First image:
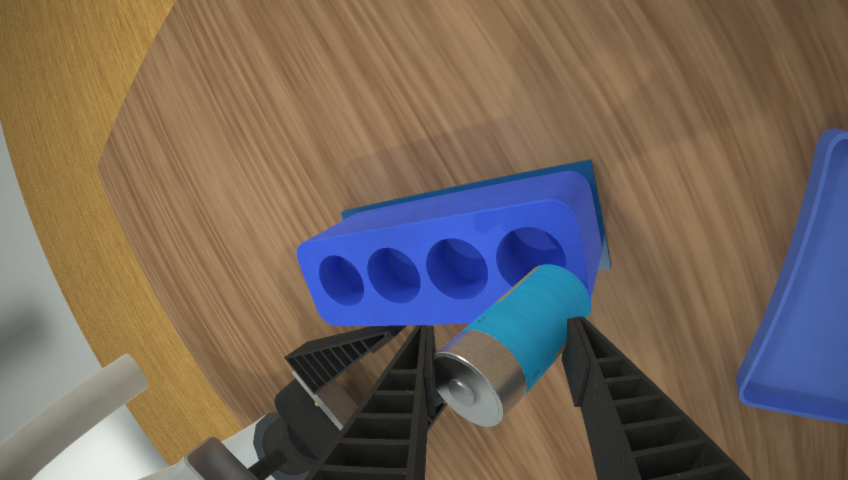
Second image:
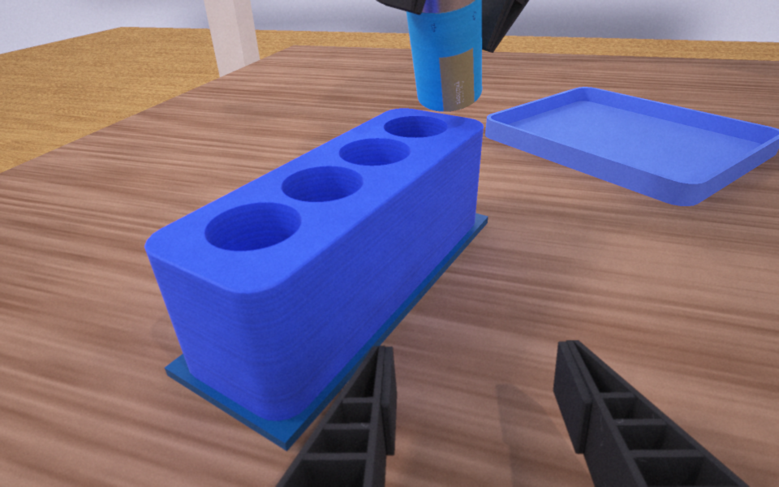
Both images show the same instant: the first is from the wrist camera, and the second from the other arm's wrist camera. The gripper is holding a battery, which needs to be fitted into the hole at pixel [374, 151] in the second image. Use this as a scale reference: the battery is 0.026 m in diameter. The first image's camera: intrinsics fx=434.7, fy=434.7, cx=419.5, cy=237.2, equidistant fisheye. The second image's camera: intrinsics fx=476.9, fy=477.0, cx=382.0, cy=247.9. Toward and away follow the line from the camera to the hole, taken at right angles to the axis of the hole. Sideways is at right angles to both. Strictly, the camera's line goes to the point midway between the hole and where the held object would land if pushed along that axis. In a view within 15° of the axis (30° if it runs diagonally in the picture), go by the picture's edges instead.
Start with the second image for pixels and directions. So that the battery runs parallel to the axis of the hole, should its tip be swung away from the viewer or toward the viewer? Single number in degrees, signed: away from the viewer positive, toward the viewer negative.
-19
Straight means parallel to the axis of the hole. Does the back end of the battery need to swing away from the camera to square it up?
Yes
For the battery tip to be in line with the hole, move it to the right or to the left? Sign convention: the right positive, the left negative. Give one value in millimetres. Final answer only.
-28.5
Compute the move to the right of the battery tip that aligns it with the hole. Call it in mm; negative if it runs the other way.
-28.5
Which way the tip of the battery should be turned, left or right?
It should be turned to the left.
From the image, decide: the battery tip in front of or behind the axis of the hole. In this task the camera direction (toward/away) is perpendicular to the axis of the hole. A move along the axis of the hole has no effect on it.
Behind
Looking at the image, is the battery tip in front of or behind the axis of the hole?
Behind
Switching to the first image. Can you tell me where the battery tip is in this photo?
(557, 297)
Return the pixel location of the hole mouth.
(456, 269)
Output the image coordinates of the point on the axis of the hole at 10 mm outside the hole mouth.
(445, 281)
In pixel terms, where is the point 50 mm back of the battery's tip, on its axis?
(463, 391)
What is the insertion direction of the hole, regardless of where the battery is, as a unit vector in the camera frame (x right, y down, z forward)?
[0.45, -0.35, 0.82]
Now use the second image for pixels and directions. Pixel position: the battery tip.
(449, 92)
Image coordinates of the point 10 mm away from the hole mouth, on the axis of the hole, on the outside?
(373, 124)
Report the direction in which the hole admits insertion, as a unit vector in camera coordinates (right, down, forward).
[0.03, 0.83, 0.55]
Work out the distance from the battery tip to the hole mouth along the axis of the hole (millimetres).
12.2 mm
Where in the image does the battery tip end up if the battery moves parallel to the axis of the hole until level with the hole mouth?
(448, 121)
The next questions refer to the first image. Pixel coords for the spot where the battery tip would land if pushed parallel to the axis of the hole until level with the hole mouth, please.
(564, 281)
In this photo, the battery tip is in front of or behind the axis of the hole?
In front
